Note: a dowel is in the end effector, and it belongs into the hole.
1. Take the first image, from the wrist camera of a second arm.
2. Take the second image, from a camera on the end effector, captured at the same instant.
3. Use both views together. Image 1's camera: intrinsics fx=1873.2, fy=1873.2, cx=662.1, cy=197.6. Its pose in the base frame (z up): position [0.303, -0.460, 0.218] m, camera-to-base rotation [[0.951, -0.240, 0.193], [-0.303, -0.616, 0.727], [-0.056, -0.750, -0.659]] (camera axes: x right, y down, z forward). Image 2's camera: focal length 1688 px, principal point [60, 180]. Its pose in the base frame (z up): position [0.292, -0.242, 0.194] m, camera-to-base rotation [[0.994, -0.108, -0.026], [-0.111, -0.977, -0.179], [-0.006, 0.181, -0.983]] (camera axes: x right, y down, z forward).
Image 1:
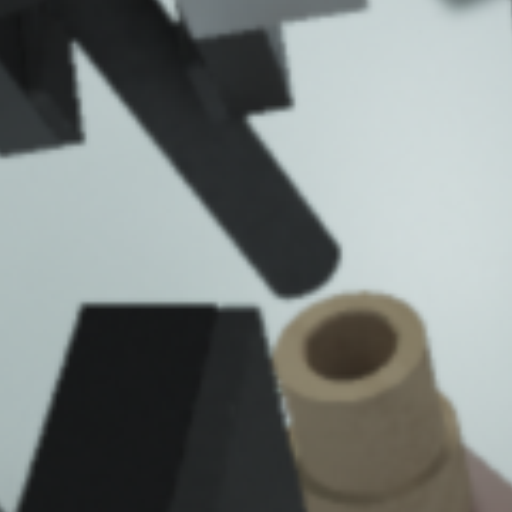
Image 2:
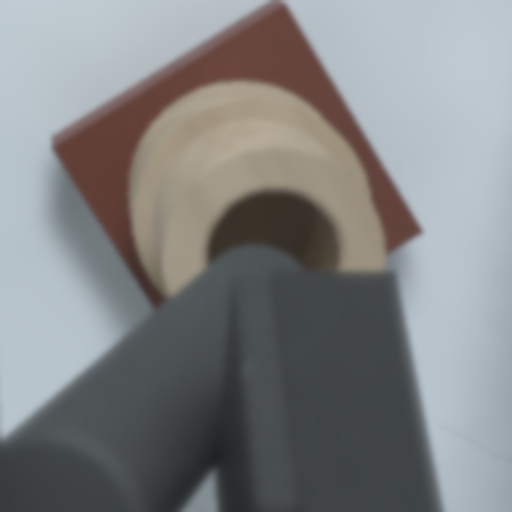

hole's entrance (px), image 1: [350, 344]
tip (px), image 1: [307, 271]
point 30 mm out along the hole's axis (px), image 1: [309, 173]
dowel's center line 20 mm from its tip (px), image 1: [226, 164]
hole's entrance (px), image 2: [273, 258]
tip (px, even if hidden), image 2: [258, 305]
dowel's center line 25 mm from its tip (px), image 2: [182, 385]
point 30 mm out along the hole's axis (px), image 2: [321, 349]
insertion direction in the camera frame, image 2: [0.01, -0.18, 0.98]
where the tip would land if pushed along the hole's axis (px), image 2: [241, 264]
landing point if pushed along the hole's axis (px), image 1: [327, 351]
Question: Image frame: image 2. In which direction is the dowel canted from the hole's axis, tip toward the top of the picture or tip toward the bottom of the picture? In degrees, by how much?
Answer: 0.9° down
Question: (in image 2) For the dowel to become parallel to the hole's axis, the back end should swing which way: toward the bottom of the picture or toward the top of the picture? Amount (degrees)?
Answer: 0.9° down
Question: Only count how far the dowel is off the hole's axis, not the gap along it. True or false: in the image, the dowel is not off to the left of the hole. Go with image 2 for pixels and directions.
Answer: False
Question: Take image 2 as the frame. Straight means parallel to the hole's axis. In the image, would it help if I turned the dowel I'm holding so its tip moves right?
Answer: No
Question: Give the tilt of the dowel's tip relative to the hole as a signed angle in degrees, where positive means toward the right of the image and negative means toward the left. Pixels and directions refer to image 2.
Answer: +18.5°
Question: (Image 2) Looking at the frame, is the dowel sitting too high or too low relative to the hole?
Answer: Too low
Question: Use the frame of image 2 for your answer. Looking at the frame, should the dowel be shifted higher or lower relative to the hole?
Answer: Higher
